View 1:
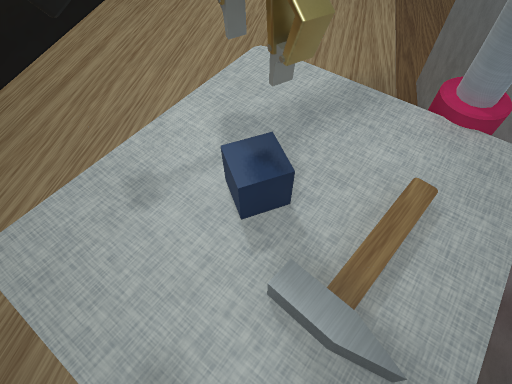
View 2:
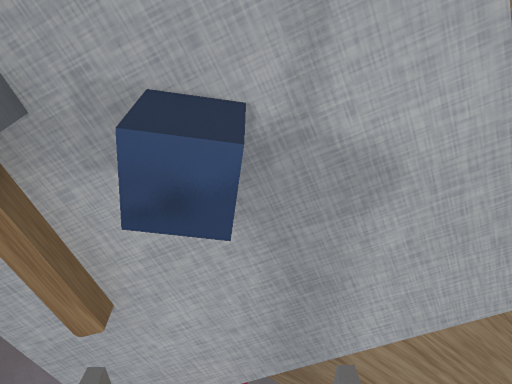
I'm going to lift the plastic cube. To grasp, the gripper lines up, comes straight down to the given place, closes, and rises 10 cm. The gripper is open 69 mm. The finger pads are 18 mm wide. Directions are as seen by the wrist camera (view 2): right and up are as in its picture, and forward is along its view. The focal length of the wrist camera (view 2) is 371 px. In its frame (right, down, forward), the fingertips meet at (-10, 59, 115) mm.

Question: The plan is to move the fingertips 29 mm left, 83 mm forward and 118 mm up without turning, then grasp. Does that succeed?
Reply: No

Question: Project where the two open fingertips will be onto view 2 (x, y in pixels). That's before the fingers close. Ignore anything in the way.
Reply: (116, 83) and (246, 82)

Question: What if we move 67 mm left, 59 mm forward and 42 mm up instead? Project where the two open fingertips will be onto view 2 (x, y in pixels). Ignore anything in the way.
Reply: (17, 229) and (164, 228)

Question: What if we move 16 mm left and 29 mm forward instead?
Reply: (98, 345) and (275, 343)
